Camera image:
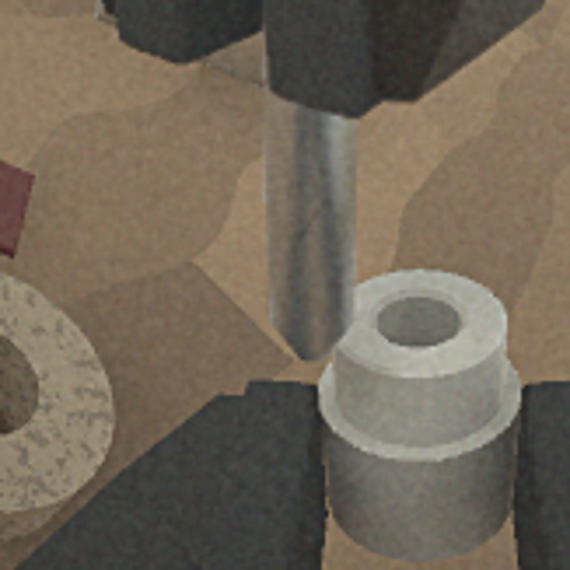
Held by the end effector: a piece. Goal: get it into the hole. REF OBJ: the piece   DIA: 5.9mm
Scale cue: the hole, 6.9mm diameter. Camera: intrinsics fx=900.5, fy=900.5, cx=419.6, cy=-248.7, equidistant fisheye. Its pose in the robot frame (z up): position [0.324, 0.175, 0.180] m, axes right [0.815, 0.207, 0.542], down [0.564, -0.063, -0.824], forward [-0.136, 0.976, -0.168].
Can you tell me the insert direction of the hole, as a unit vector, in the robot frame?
[0.56, 0.00, -0.83]

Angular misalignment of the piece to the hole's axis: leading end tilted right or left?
left

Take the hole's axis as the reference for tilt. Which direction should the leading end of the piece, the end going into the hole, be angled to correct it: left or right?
right

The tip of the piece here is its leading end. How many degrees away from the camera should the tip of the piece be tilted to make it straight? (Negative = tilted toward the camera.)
3°

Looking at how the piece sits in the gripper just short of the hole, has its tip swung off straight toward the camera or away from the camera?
Its tip has swung 3° toward the camera.

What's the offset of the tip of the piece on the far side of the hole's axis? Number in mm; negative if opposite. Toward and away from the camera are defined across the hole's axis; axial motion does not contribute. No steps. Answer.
-9.2

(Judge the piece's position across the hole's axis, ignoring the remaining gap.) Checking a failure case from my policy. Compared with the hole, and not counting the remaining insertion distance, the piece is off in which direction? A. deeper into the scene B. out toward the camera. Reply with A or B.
B

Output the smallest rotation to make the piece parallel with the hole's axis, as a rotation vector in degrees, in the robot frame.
[3, -2, 2]

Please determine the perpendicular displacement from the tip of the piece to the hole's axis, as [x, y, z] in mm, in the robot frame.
[4.3, 11.1, 2.9]

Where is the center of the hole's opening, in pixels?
(418, 316)

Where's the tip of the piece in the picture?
(312, 352)

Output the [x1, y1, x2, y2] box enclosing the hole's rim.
[375, 292, 461, 343]

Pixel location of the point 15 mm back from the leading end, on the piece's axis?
(310, 174)

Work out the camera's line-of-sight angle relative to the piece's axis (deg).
51°

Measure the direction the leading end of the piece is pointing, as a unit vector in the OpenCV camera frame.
[-0.04, 1.00, 0.01]

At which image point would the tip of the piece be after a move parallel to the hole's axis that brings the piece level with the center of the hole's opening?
(316, 394)

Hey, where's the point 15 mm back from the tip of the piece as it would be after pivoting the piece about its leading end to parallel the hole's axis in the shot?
(298, 180)

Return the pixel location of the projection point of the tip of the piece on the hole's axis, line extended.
(417, 276)
